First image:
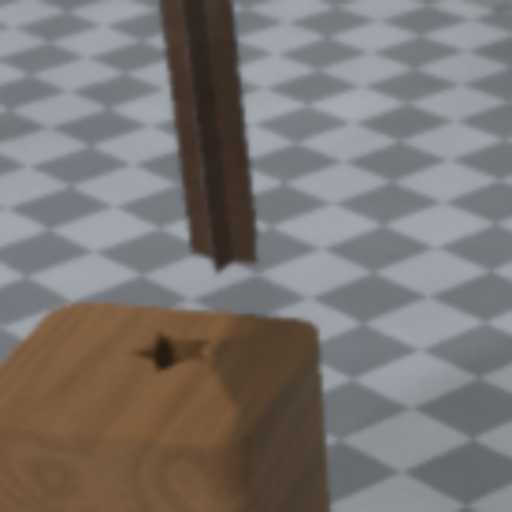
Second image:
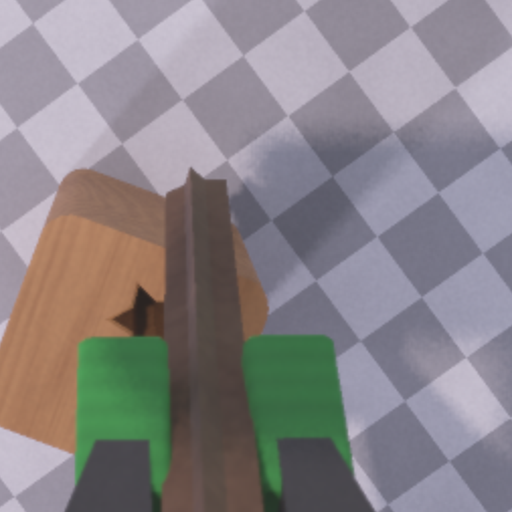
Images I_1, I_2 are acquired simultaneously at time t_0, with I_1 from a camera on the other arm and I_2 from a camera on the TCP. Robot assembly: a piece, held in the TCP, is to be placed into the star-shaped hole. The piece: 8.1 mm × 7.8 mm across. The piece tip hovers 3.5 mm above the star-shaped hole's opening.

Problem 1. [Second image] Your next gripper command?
Swing the piece's tail end 15 degrees up in the image, pivoting on its leading end. Shift the piece 6 mm left and 18 mm down in the image. Then guide it straight in.
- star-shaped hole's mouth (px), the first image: [175, 349]
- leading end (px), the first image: [228, 251]
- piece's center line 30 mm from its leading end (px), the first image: [202, 36]
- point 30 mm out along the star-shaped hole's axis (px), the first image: [153, 93]
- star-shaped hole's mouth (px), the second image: [149, 321]
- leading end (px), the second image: [198, 195]
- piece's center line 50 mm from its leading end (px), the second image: [211, 436]
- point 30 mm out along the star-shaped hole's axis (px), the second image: [152, 402]
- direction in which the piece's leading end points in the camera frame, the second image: [0.05, -0.28, 0.96]
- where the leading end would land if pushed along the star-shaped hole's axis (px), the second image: [196, 190]
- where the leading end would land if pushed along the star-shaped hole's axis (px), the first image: [230, 278]

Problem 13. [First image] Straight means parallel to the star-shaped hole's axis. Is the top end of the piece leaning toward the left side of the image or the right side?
Left side

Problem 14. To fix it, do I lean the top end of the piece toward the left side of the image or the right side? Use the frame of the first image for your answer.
Right side

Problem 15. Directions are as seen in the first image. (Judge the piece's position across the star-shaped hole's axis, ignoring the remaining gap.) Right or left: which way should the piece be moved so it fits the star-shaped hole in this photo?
left

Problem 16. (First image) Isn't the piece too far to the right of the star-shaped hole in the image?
Yes
